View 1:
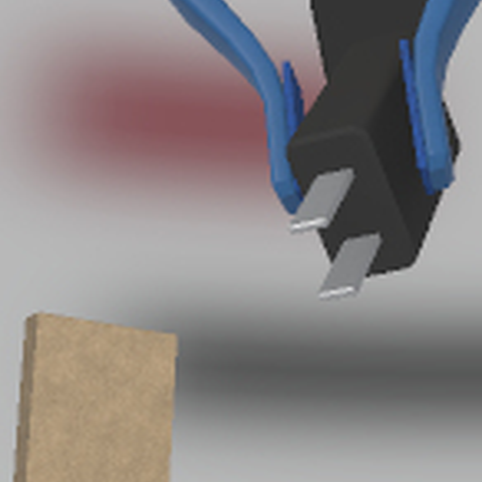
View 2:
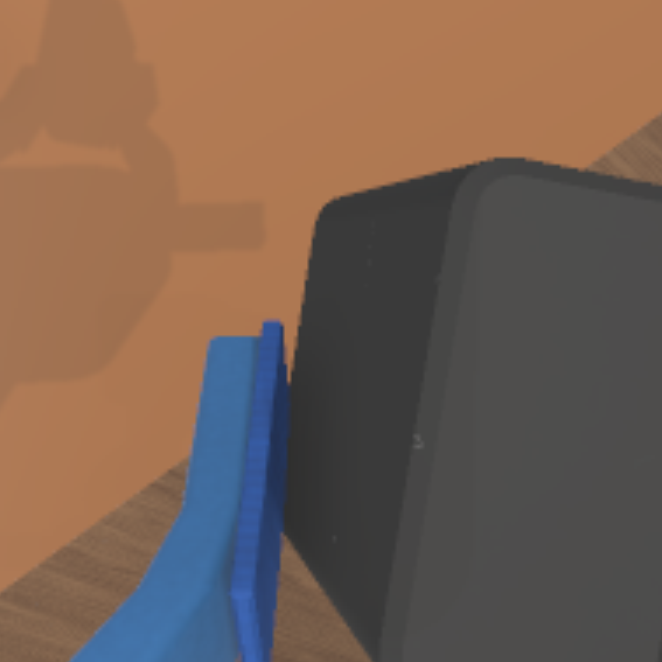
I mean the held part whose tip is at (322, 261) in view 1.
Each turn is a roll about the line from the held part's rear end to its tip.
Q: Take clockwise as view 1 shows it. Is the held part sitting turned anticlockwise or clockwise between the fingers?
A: anticlockwise
